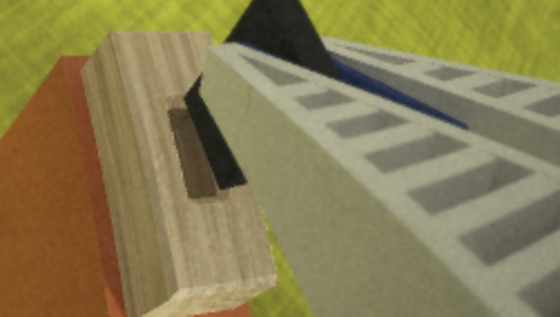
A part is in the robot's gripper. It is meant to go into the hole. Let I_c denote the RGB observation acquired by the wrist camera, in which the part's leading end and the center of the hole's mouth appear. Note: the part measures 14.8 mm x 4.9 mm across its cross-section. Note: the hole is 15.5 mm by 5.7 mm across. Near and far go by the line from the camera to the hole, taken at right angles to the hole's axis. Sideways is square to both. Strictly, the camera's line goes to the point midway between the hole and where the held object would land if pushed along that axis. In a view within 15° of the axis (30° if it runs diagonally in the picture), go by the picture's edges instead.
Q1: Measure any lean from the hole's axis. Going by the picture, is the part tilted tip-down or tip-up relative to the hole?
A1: tip-down
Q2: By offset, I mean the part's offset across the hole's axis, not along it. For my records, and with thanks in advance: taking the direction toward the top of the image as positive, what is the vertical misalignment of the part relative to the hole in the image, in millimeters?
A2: -1.0 mm
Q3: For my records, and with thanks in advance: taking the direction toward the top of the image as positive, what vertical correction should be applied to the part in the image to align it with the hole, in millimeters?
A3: +1.0 mm
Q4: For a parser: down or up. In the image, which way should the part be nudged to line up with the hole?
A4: up
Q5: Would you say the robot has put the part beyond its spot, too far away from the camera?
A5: No
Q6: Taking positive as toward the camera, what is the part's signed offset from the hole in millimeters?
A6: +9.7 mm
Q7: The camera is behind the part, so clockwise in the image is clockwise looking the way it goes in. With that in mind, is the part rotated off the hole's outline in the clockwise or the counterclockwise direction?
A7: It's rotated off in the counterclockwise direction.
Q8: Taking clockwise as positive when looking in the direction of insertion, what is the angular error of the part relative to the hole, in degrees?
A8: -5.2°
